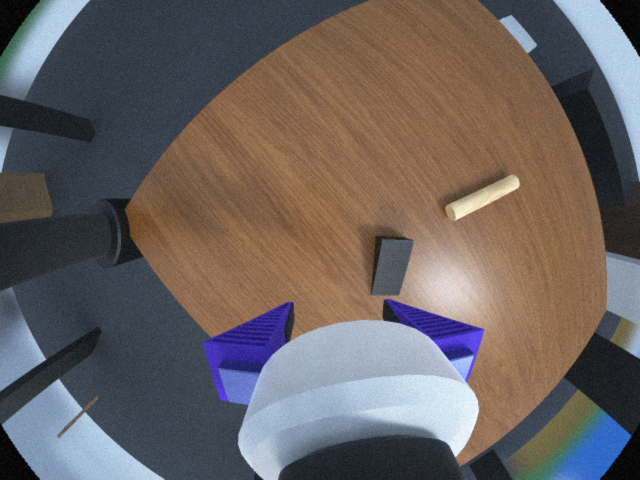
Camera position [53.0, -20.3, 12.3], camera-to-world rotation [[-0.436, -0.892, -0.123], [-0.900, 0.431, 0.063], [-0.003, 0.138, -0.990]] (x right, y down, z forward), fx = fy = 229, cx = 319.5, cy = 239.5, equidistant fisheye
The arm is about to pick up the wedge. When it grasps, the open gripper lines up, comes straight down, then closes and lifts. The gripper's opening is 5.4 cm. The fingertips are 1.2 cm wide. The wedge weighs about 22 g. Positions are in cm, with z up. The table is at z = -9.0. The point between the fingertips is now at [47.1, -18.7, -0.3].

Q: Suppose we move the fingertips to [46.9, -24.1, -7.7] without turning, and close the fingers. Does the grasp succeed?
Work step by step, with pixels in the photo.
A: Open fingertips: [358, 252] and [414, 250]
Their height above the table: 1.3 cm
Way in: clear.
The fingers overlap it by 1.0 cm from their tips.
Width at the pads: 2.9 cm
Once gripped, the pads press on it head-on.
Weight: about 22 g
Center of mass: [390, 260], 1.0 cm horizontally from the middle of where it's gripped
The pads can hold that.
Answer: Yes.

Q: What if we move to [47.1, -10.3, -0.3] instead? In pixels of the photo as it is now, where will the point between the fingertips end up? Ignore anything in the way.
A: [228, 352]

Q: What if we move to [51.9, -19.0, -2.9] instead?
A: [309, 231]

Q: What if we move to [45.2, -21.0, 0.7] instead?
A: [388, 325]

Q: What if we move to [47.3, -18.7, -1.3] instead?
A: [336, 301]

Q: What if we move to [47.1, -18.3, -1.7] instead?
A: [332, 303]

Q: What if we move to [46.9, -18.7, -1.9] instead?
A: [338, 302]

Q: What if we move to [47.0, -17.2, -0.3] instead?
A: [318, 320]
